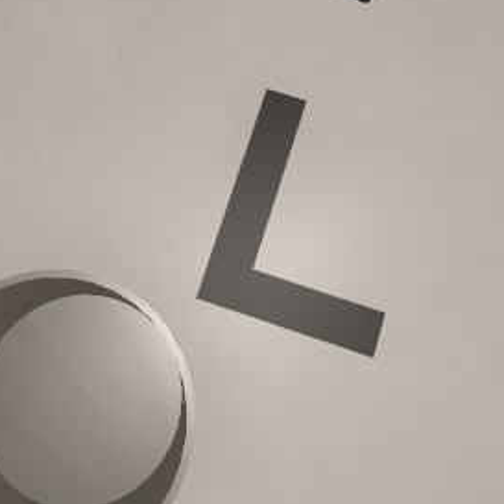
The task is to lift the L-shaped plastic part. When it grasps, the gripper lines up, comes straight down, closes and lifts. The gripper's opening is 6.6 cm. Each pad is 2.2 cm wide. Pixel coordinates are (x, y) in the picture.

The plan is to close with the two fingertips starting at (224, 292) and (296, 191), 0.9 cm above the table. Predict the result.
A finger hits the L-shaped plastic part on the way in.
